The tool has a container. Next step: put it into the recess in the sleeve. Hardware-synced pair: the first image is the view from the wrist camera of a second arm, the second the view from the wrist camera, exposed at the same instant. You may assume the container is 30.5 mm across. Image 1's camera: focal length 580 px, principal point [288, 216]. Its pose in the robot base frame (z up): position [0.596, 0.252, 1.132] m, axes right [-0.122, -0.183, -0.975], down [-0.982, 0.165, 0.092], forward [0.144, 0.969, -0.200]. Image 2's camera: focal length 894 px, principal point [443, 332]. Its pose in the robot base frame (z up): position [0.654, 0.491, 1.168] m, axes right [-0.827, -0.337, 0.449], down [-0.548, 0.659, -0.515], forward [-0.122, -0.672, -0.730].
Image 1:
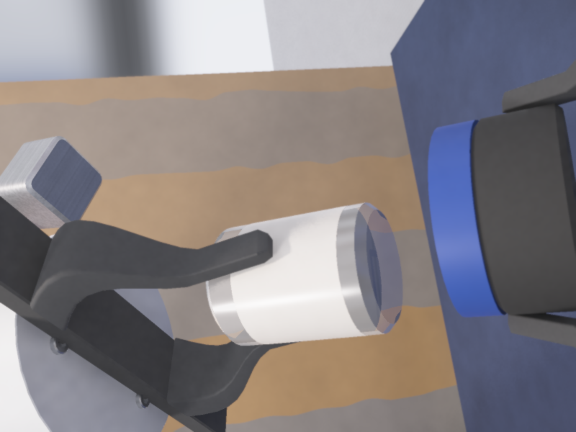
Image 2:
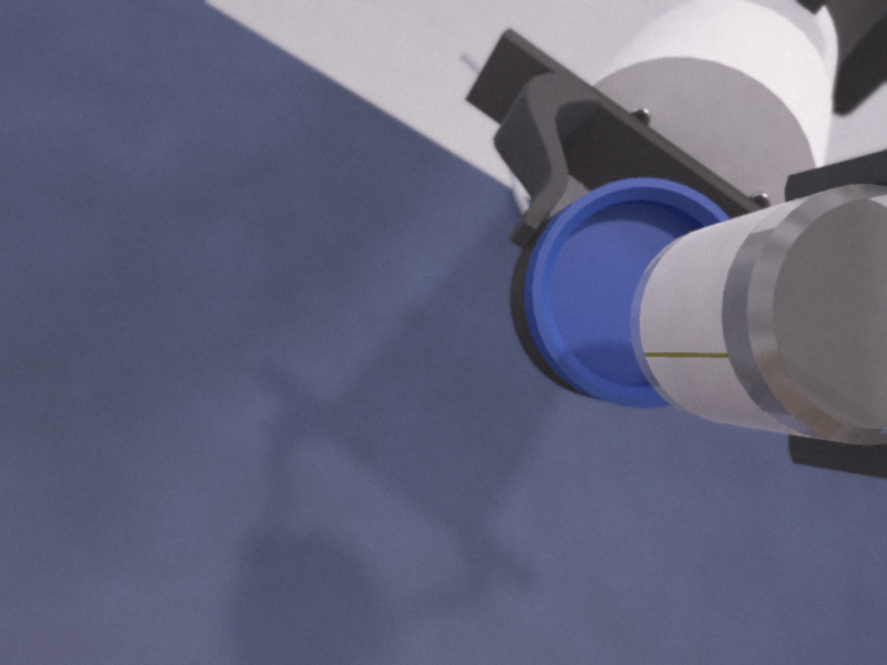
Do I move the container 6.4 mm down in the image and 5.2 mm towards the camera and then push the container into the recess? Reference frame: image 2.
No. That move goes the wrong way. Swing the container's rear end 3 degrees towards the camera, pivoting on its leading end. Shift the container 6.4 mm up in the image and 5.2 mm towards the camera. Then slide it straight in.
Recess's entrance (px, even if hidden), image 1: [454, 221]
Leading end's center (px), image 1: [385, 265]
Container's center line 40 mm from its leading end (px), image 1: [237, 286]
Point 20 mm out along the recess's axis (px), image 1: [368, 232]
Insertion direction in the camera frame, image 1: [0.88, -0.13, -0.46]
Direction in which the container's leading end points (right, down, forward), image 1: [0.89, -0.17, -0.42]
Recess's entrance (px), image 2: [646, 292]
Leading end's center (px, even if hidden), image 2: [716, 324]
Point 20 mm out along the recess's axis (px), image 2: [688, 286]
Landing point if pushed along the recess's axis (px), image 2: [677, 326]
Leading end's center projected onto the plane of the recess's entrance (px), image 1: [461, 258]
